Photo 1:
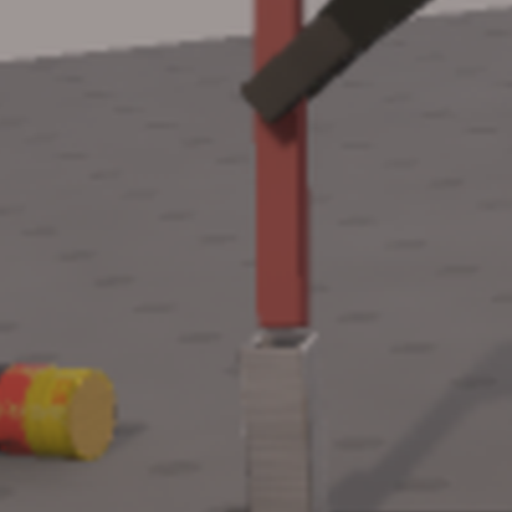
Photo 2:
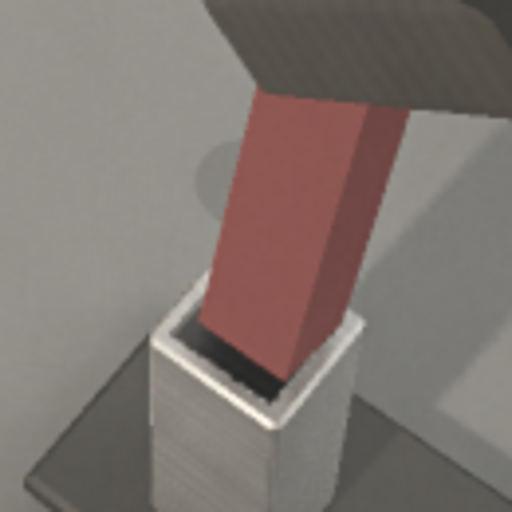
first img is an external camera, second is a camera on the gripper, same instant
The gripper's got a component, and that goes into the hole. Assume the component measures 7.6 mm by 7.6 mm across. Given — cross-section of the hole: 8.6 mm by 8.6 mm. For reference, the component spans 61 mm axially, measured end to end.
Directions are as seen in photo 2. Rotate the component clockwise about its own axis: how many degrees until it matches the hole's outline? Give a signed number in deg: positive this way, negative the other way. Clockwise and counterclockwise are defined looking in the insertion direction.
-0.9

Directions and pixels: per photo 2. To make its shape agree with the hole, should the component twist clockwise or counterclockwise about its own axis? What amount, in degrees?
0.9 degrees counterclockwise

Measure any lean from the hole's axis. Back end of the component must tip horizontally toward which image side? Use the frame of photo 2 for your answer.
Left

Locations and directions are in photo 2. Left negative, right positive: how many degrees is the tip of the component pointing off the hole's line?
-6.8°

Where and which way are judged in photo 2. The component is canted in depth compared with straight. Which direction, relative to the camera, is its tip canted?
Toward the camera

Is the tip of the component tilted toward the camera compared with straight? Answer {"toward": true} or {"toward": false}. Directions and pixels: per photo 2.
{"toward": true}

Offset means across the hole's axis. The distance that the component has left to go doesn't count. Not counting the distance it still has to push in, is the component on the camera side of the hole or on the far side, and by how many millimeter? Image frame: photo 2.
On the camera side, 1 mm.

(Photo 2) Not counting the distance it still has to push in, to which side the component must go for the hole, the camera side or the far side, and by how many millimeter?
To the far side, 1 mm.
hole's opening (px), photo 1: [278, 341]
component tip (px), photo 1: [284, 327]
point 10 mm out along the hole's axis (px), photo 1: [274, 286]
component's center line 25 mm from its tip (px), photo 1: [282, 186]
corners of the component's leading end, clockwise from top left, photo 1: [257, 327], [299, 325], [310, 328], [269, 329]
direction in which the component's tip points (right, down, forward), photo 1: [0.01, 1.00, -0.06]
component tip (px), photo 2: [269, 325]
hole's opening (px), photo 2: [255, 327]
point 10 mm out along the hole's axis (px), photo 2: [260, 266]
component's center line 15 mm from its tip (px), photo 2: [308, 188]
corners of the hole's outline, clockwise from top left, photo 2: [240, 256], [337, 320], [271, 402], [174, 334]
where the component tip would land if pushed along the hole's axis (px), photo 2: [267, 339]
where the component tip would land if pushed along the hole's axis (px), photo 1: [285, 341]

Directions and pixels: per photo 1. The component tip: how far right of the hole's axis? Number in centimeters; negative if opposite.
0.1

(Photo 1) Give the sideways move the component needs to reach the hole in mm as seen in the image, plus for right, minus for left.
-1 mm
